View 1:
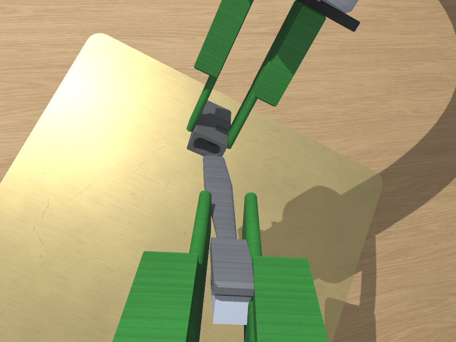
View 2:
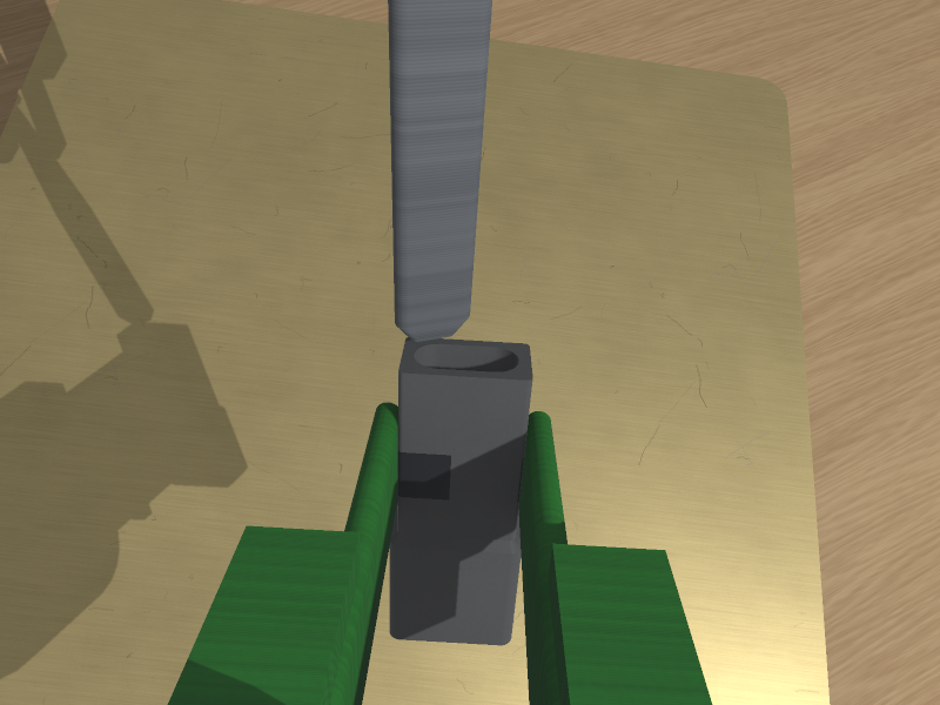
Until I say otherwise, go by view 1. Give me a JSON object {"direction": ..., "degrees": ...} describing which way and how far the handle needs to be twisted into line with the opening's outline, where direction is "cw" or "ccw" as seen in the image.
{"direction": "cw", "degrees": 19}
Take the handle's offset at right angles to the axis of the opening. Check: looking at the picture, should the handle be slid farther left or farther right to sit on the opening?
Farther left
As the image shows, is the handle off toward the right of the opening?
Yes
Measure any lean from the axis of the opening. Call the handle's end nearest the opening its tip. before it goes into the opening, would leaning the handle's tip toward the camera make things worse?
no
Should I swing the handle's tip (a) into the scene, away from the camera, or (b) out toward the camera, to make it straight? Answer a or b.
b
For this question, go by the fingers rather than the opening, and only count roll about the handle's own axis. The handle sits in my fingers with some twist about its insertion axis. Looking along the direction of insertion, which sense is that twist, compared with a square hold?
Clockwise
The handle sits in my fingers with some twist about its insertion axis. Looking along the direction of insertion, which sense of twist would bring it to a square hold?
Counterclockwise
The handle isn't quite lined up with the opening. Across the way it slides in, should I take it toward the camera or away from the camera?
toward
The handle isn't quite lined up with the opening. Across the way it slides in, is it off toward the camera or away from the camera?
away
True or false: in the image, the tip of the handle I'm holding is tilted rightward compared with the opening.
False
